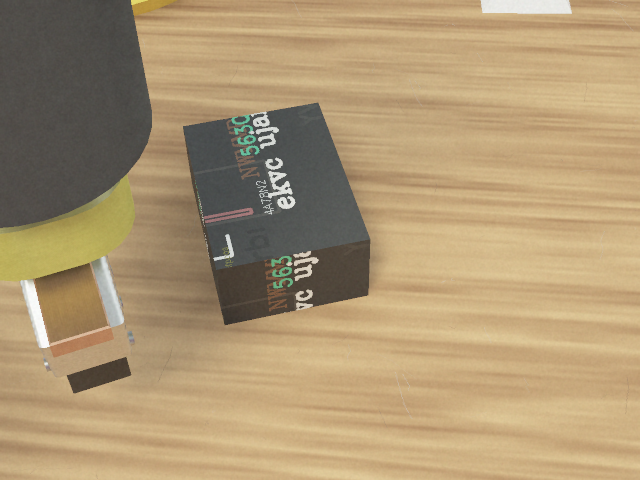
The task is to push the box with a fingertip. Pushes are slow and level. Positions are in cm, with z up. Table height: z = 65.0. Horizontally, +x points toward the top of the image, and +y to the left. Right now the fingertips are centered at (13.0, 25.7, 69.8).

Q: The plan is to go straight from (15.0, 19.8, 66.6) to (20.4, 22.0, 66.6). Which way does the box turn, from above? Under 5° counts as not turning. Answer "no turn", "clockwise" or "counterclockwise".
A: clockwise
